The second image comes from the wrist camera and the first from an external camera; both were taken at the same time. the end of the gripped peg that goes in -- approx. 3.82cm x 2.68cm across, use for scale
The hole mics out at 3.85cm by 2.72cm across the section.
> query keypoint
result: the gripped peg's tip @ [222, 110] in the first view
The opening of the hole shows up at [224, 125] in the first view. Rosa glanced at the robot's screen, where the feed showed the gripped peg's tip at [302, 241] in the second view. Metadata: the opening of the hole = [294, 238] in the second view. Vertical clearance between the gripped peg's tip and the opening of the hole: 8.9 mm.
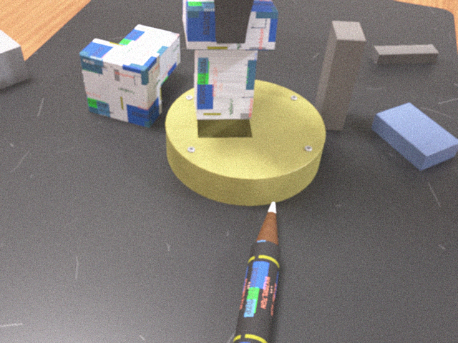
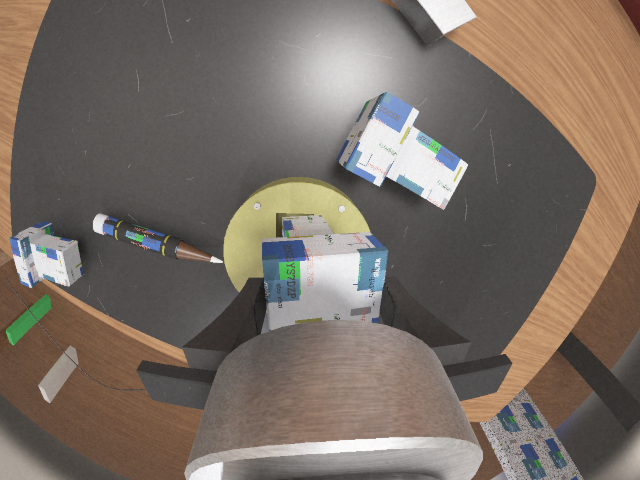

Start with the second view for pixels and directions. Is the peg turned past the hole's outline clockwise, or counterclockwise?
counterclockwise

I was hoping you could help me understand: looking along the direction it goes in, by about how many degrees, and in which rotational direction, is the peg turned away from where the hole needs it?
2° counterclockwise

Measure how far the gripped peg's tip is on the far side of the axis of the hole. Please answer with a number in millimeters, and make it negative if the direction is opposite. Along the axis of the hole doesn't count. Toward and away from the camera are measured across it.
-1.6

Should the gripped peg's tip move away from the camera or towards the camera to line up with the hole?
Away

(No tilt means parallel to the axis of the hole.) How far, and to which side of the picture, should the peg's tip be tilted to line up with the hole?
8° to the right

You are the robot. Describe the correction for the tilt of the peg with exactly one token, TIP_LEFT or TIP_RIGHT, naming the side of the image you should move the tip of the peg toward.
TIP_RIGHT

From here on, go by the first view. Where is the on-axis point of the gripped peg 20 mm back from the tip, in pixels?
[223, 85]

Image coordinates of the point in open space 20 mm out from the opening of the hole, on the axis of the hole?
[225, 102]

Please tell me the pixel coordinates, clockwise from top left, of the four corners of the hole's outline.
[196, 114], [248, 114], [252, 137], [197, 137]

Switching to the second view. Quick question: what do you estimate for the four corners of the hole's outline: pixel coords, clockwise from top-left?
[275, 212], [314, 214], [311, 262], [276, 261]

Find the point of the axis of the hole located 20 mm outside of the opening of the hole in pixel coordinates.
[293, 249]

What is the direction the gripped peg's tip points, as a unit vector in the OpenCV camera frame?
[-0.20, -0.36, 0.91]

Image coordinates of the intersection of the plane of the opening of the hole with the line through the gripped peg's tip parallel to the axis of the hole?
[302, 237]

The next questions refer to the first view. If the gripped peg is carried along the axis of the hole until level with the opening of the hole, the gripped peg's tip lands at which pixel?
[221, 120]

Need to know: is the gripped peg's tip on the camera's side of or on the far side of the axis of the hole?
Far side

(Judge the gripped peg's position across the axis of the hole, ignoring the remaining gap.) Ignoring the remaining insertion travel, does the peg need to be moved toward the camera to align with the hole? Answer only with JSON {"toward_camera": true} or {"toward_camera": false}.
{"toward_camera": true}
